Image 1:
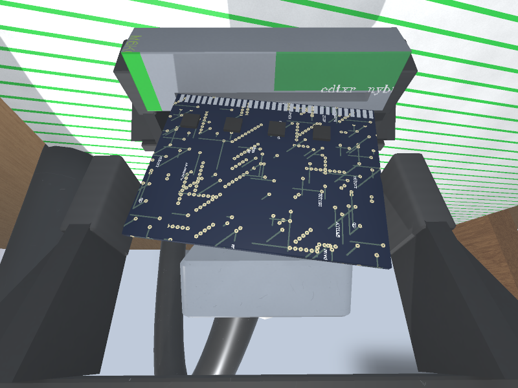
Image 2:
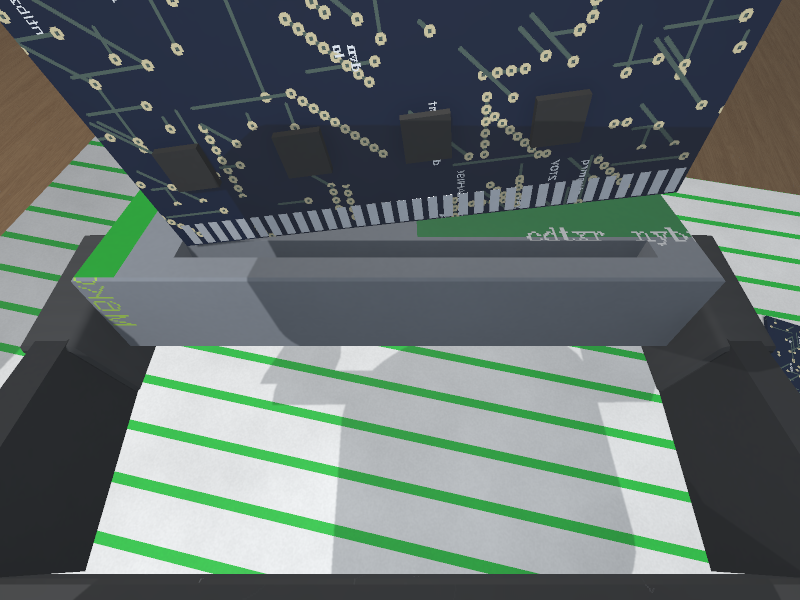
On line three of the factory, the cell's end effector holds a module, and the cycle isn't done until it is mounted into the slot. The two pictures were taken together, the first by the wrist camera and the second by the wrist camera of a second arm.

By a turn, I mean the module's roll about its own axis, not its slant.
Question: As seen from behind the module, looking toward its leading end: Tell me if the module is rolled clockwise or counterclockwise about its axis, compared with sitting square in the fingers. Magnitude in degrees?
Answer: 0.3 deg counterclockwise
